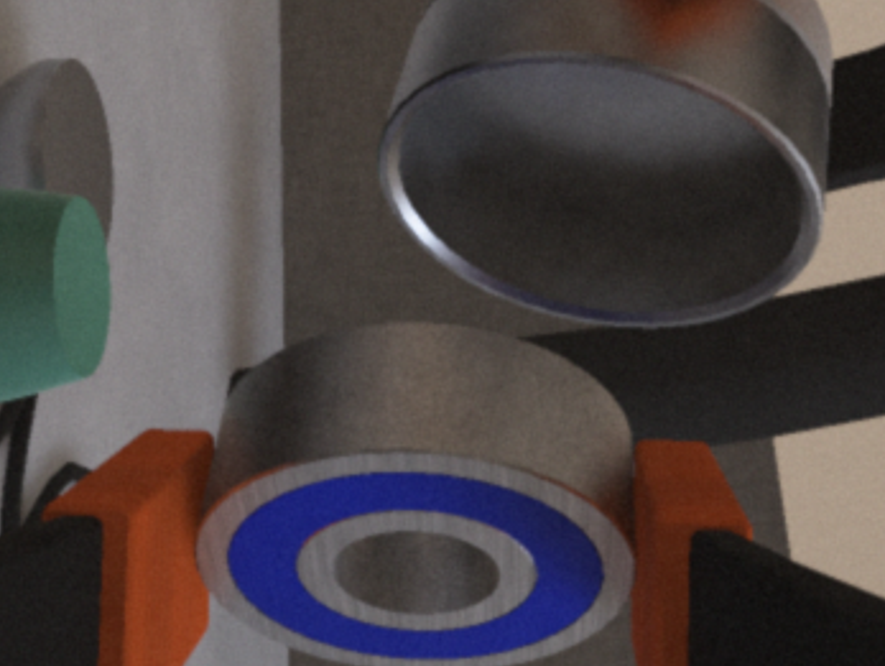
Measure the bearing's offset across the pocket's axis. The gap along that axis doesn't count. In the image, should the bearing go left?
No
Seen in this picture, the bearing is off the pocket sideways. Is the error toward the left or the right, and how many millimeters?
Toward the left, 11.6 mm
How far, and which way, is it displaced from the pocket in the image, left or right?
11.6 mm left
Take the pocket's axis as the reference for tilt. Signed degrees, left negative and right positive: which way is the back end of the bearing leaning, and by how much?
+8.6°
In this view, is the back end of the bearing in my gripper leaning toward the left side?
No
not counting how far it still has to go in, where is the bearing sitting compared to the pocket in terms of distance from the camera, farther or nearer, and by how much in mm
farther, 15.9 mm
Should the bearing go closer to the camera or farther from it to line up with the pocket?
Closer
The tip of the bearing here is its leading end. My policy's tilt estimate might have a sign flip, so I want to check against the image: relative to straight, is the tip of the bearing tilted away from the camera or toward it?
The tip is tilted away from the camera.
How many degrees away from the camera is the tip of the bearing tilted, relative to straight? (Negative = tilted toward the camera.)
7.8°
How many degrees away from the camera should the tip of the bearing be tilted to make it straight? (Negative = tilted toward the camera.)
-7.8°
